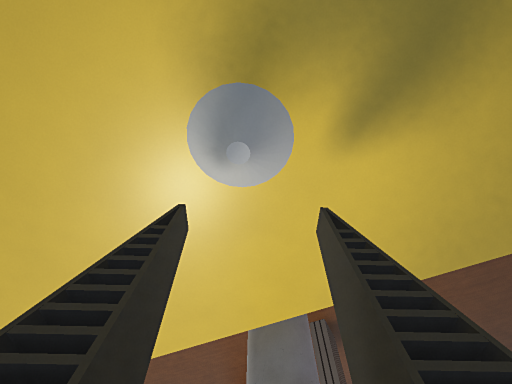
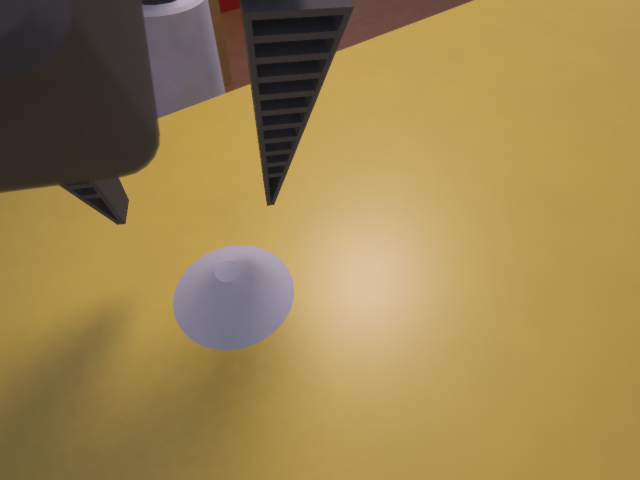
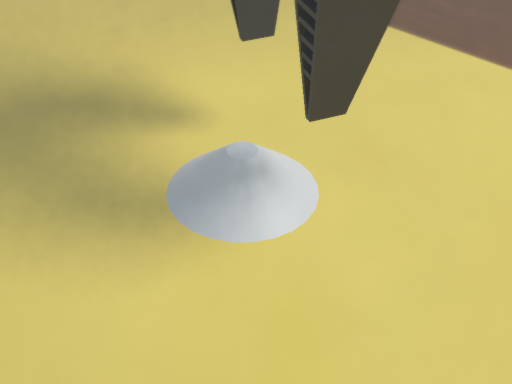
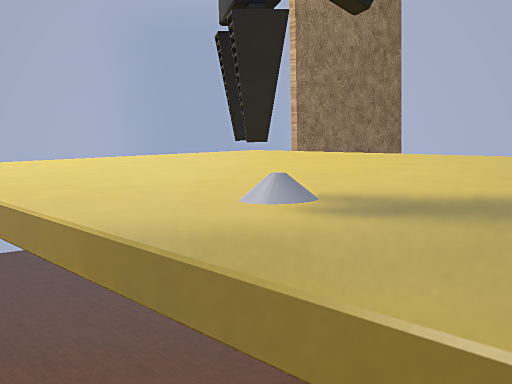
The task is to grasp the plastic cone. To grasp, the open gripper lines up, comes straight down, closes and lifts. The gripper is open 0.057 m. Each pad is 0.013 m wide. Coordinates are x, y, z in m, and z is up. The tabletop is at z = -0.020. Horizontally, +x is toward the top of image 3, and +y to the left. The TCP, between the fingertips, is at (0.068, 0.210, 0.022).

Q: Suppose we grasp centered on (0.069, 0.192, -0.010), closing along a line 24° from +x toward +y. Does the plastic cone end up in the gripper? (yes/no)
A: no
